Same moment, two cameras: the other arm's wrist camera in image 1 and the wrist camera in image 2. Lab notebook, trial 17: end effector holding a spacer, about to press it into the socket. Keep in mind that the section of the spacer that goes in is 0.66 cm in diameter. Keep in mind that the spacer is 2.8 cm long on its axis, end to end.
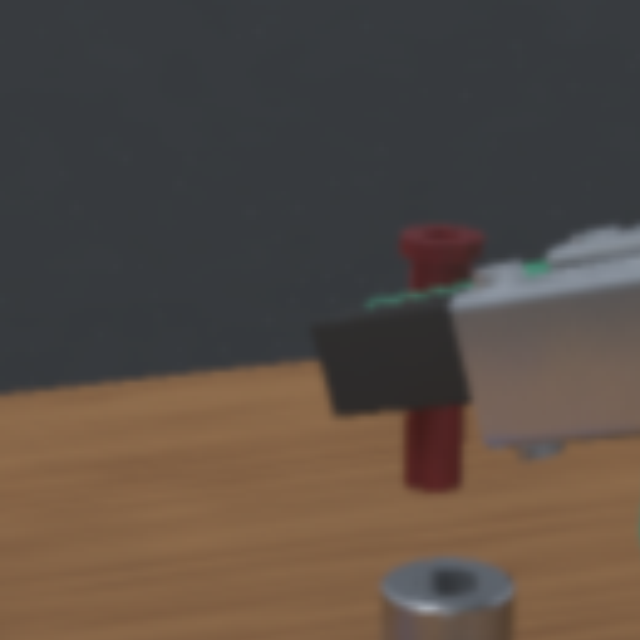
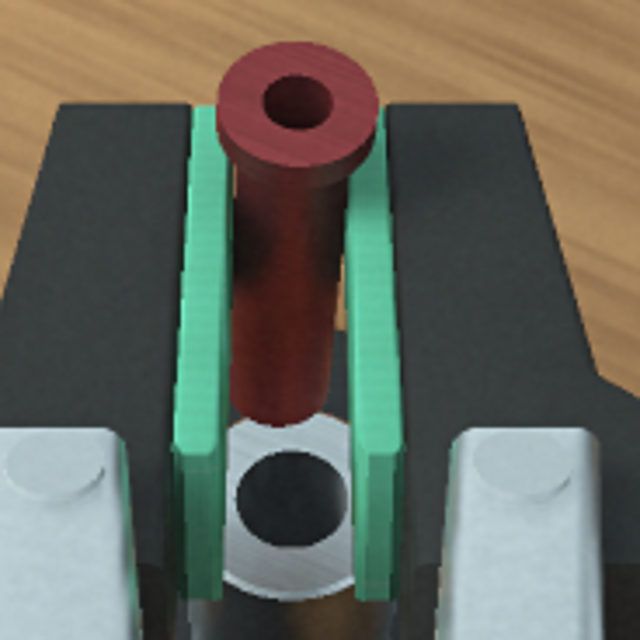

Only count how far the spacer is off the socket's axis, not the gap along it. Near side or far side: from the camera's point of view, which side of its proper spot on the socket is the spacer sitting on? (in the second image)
Far side
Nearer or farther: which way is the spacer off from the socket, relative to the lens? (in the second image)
Farther
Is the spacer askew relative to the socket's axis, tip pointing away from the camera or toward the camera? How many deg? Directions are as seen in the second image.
0°
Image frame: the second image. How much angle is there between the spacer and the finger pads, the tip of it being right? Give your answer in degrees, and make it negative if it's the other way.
-2
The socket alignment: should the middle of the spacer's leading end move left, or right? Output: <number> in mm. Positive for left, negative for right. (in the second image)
-1
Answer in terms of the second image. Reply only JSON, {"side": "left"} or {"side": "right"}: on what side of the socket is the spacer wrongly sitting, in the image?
{"side": "left"}
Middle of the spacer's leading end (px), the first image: [432, 483]
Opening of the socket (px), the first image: [447, 581]
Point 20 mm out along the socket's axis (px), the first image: [449, 414]
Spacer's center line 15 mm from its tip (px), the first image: [437, 353]
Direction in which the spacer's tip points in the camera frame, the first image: [0.00, 0.94, 0.35]
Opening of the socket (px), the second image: [292, 498]
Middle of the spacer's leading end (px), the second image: [277, 383]
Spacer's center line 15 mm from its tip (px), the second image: [287, 245]
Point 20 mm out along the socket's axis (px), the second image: [292, 332]
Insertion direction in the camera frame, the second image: [0.00, 0.59, 0.81]
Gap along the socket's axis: 12 mm
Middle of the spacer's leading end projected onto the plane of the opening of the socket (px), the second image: [278, 478]
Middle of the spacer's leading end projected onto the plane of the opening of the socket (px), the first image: [431, 580]
